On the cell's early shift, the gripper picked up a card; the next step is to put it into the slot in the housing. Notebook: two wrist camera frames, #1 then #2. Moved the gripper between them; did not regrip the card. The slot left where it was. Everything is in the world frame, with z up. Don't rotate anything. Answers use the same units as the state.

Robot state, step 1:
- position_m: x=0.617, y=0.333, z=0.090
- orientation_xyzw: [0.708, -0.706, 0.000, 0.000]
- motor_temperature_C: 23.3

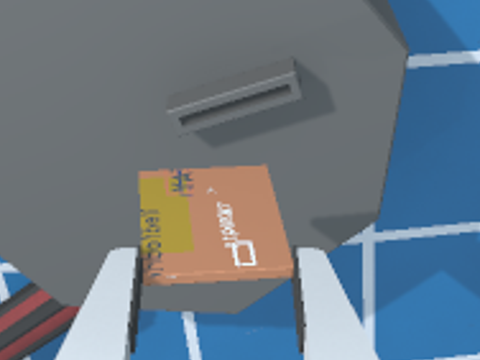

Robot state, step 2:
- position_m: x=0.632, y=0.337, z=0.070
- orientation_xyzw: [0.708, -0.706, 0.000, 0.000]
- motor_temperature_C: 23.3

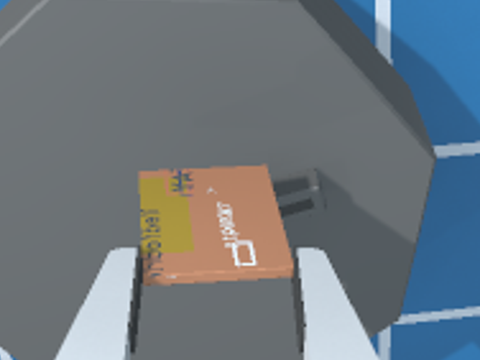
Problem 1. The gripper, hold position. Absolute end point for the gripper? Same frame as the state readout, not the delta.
x=0.632, y=0.337, z=0.070
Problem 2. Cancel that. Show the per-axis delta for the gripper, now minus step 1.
x=0.015, y=0.004, z=-0.020
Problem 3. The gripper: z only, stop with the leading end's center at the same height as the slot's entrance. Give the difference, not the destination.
x=0.000, y=0.000, z=-0.004
